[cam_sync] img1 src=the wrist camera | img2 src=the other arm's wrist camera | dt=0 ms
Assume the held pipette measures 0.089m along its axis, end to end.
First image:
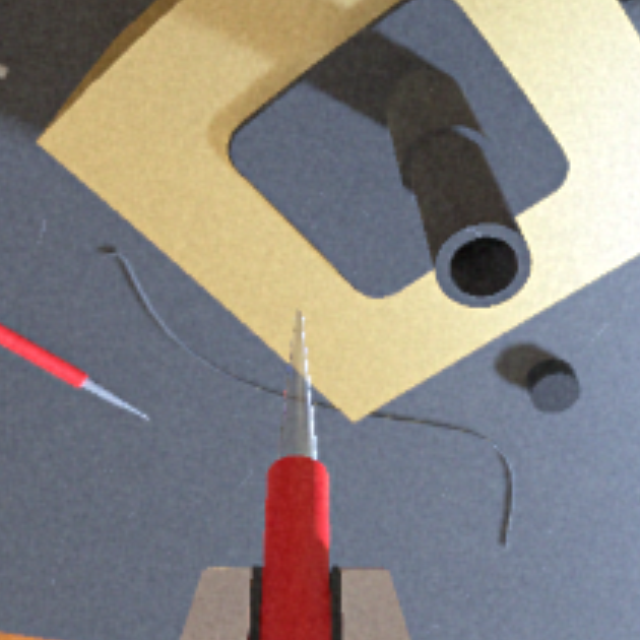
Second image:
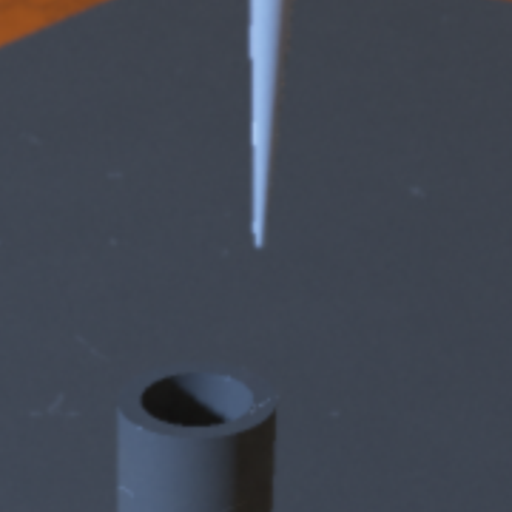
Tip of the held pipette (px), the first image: (298, 312)
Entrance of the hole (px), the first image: (484, 267)
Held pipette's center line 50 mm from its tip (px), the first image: (296, 546)
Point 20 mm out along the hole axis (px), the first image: (507, 338)
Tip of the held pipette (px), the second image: (260, 244)
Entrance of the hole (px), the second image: (196, 399)
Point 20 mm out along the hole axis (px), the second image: (199, 221)
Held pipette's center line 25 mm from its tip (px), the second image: (270, 31)
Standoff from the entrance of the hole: 3 mm
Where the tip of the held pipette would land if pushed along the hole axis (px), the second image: (259, 271)
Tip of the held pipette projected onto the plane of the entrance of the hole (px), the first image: (298, 301)
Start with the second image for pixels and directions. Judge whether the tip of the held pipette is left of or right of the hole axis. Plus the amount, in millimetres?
Right, 7 mm
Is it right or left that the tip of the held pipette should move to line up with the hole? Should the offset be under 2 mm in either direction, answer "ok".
Left
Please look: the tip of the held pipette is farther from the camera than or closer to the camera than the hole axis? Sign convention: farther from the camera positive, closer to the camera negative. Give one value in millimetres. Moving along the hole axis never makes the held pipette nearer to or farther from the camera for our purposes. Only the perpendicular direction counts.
31
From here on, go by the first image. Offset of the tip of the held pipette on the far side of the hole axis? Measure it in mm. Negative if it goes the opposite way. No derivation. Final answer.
2
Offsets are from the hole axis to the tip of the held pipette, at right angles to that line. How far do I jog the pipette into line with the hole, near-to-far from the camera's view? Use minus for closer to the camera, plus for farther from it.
-2 mm
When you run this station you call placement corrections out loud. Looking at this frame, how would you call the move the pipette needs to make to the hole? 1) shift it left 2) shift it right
2
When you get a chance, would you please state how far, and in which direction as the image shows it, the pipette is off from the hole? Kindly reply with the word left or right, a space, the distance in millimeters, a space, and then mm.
left 32 mm
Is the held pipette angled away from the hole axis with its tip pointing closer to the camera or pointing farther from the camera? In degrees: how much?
Farther, 1°
